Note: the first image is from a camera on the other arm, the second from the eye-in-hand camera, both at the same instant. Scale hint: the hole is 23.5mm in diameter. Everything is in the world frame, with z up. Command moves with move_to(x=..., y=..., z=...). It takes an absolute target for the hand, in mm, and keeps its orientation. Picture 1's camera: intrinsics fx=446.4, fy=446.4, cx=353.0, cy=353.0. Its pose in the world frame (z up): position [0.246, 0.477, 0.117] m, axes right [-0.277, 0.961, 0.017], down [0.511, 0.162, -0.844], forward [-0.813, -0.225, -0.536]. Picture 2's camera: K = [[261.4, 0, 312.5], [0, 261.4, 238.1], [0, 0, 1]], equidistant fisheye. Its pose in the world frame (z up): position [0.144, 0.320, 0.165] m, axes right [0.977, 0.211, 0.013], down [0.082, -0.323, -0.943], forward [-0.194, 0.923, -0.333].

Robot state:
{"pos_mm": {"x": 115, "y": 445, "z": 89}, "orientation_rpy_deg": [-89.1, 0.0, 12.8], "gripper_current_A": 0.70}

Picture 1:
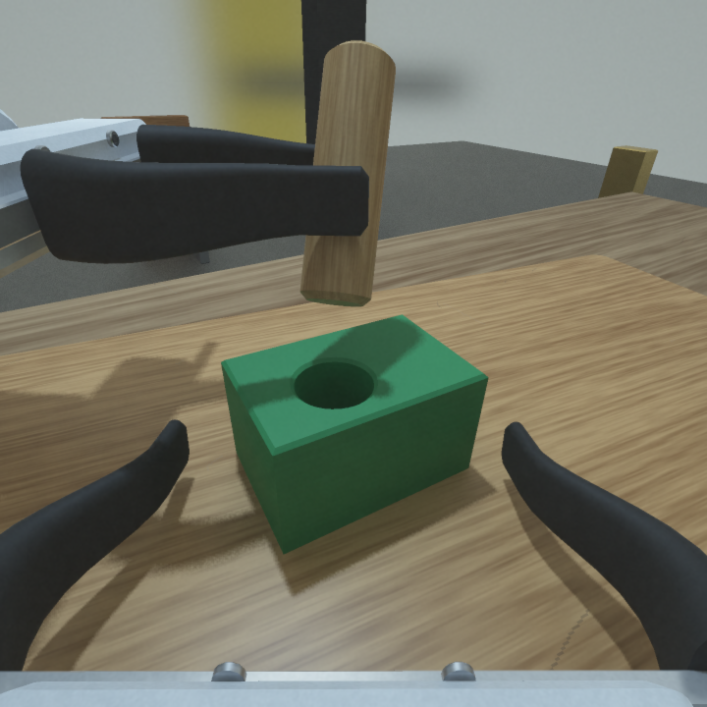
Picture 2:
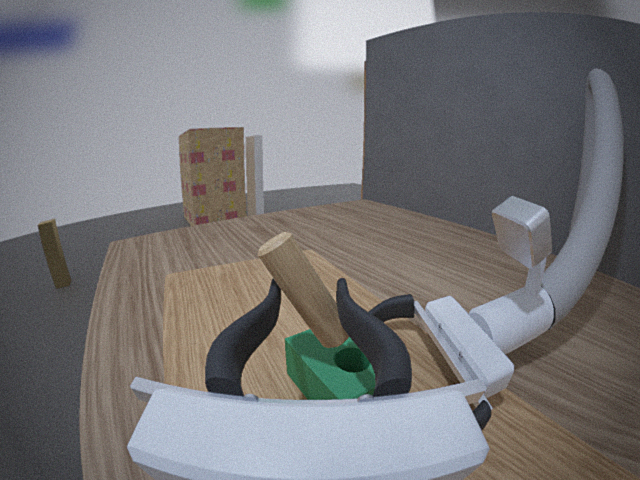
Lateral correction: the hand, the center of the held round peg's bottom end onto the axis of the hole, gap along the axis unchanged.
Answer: move_to(x=126, y=448, z=89)
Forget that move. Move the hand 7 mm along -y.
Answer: move_to(x=115, y=438, z=89)
